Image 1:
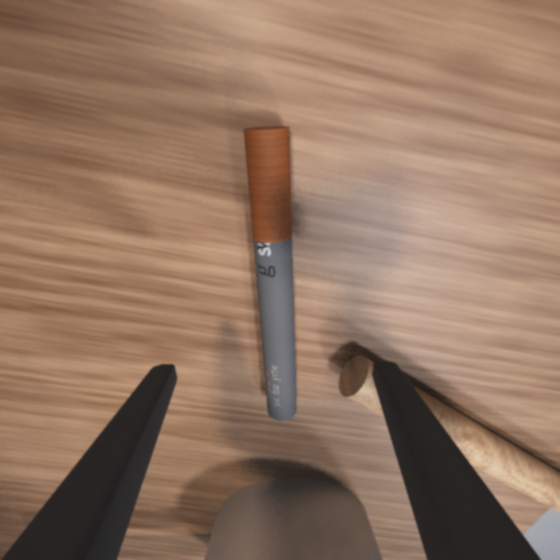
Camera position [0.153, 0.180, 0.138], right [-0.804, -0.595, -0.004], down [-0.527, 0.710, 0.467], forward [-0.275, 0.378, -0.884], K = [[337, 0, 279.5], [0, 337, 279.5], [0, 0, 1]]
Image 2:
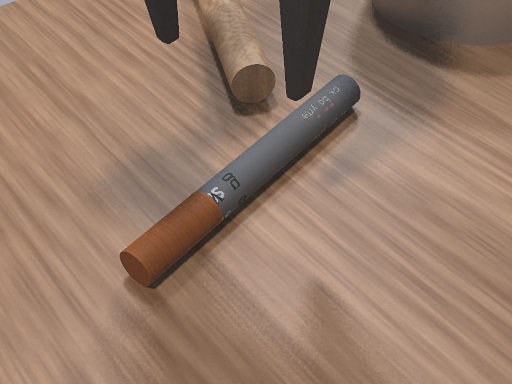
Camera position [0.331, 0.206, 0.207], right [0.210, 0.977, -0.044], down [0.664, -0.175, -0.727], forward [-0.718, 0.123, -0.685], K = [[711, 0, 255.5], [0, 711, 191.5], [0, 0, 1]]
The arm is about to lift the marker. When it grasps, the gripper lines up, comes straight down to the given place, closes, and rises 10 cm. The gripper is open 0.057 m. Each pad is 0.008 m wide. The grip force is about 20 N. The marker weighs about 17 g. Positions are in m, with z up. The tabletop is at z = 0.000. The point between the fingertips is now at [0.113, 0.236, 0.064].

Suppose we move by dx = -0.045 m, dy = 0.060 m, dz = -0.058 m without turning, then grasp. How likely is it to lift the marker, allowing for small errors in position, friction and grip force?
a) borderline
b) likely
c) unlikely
b
